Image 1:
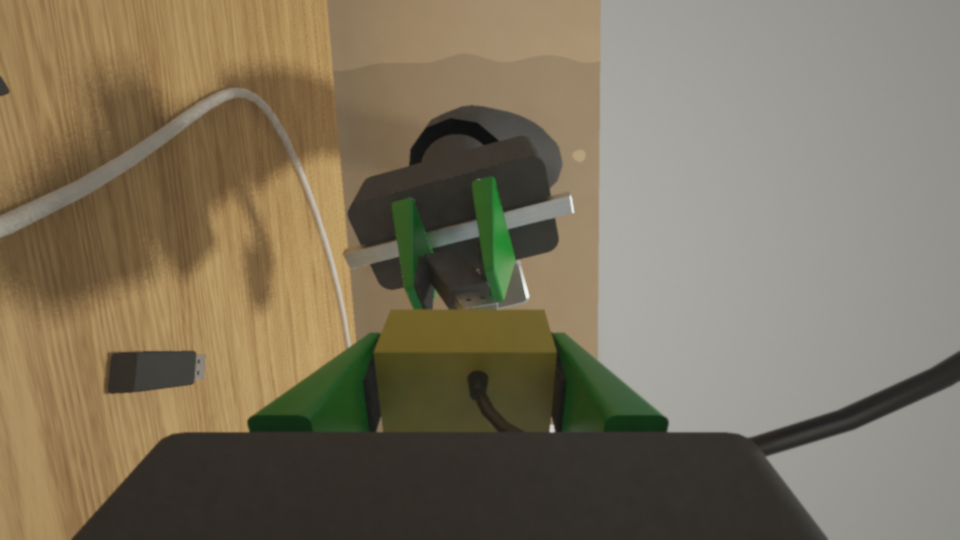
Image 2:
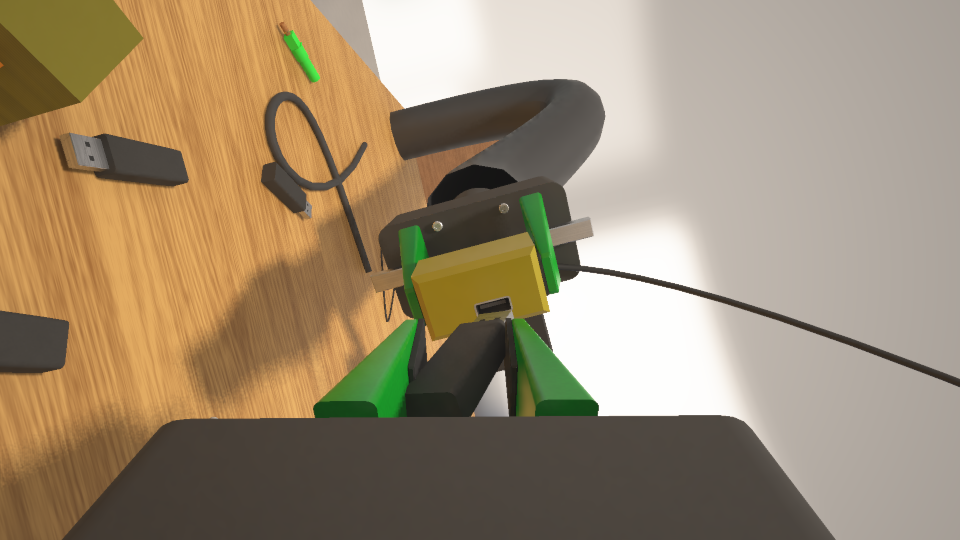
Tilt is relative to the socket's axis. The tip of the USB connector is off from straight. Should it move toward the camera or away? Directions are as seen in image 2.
away
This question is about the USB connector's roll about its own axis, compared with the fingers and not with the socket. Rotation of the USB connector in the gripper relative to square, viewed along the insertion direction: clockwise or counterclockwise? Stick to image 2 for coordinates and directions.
Counterclockwise
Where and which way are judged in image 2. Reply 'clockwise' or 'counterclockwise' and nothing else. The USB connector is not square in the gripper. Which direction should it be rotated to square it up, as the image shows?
clockwise
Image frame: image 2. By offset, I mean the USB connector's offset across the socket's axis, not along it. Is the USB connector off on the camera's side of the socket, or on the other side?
the camera's side
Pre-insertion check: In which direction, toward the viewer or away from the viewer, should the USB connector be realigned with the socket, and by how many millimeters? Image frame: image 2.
Away from the viewer, 2 mm
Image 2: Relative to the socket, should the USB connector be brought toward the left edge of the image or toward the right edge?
It should be brought toward the left edge.
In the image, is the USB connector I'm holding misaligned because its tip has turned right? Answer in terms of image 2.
Yes
